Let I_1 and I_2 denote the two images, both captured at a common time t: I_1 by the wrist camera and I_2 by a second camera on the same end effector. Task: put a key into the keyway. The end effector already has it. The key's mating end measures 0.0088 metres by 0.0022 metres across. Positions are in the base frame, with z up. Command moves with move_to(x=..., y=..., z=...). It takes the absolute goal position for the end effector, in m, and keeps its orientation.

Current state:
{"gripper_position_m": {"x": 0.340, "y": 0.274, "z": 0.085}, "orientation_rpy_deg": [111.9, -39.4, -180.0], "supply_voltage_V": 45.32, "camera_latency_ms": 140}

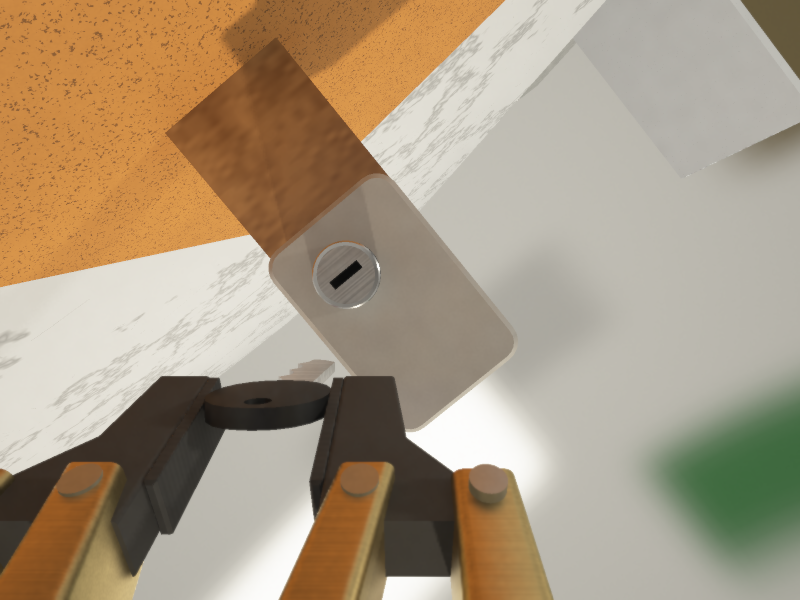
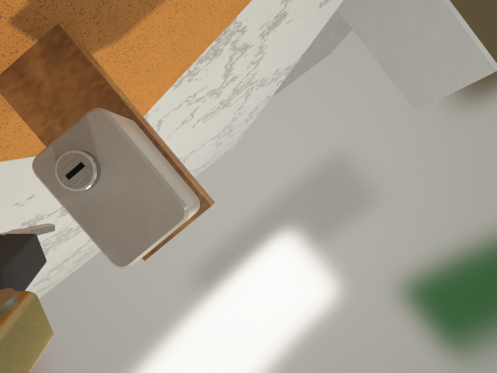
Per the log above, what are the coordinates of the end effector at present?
{"x": 0.340, "y": 0.274, "z": 0.085}
